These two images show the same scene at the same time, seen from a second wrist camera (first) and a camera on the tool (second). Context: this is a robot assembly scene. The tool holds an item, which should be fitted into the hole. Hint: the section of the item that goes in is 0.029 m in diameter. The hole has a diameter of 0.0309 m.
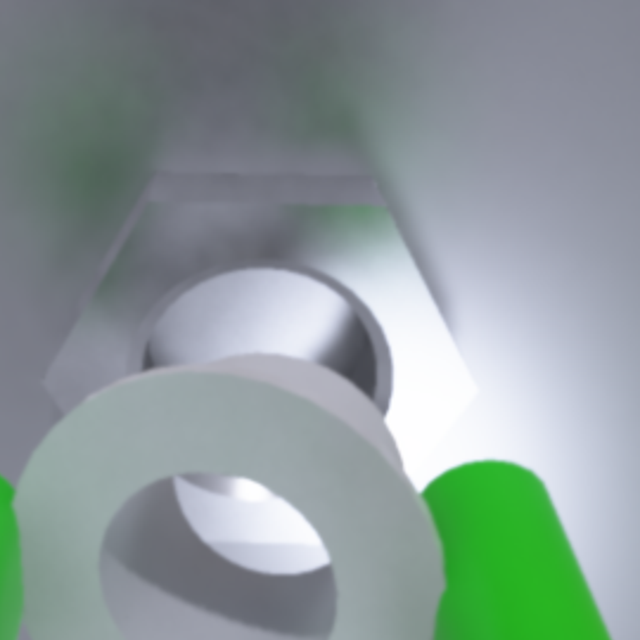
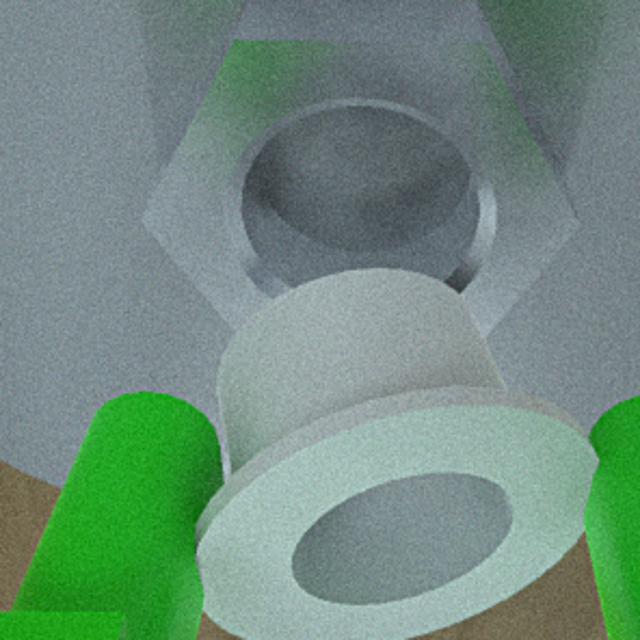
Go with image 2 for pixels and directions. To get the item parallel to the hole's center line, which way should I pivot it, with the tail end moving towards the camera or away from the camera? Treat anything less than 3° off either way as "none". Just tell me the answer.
Towards

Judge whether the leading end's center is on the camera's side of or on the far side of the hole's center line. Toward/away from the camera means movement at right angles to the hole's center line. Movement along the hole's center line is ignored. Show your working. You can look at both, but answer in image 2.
Image 2: leading end at (350, 368), hole at (360, 222)
Image 1: leading end at (269, 483), hole at (259, 386)
Let g be the gap along the axis, d the offset away from image 2's camera, and s the offset to the right in image 2
s ≈ -0.1 mm
In image 2 it looks 15.7 mm out along the axis: 0.54 g + 0.84 d = 15.7
In image 1 it looks 10.3 mm out along the axis: 0.46 g - 0.88 d - 0.13 s = 10.3
Solving: g = 26.1 mm, d = 1.9 mm
Answer: Far side

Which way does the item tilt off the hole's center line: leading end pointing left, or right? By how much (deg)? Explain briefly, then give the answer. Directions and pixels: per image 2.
Leading end at (350, 368)
20 mm back along its center line: (398, 523)
If it were straight, that would be at (342, 511)
The difference has a component of 56.9 px right
At about 10.71 px/mm, that's 56.9 / 10.71 = 5.3 mm
Its tail end leans asin(5.3 / 20) = 15° that way, so its leading end points left
Answer: 15° left
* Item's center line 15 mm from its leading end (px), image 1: (234, 548)
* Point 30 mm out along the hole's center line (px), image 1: (268, 518)
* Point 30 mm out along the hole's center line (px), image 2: (351, 380)
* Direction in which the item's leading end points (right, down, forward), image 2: [-0.25, -0.69, 0.68]
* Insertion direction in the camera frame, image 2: [0.01, -0.61, 0.79]
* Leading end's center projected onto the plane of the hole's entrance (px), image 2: (358, 234)
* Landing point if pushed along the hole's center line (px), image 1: (261, 373)
